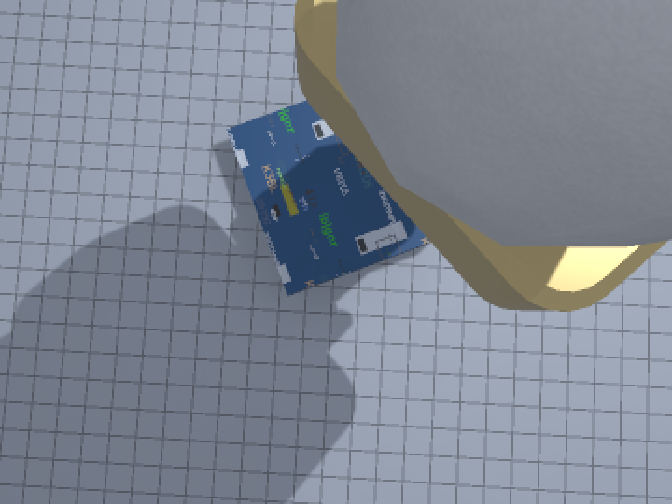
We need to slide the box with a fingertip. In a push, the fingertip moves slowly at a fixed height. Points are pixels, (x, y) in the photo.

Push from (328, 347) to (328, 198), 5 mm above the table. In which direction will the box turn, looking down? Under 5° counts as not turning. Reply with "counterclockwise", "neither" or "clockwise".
neither
